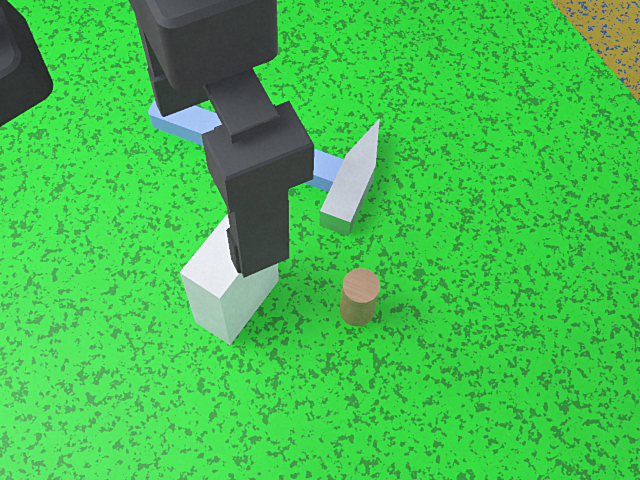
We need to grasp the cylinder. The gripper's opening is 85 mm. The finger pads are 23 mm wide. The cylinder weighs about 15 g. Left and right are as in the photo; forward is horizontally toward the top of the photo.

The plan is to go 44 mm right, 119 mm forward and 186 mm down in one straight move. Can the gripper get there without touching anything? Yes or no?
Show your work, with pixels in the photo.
Path of the gripper's tip: [219, 175] to [307, 164]
Height above the table: 225 mm to 39 mm
Nothing is in the way.
Answer: Yes
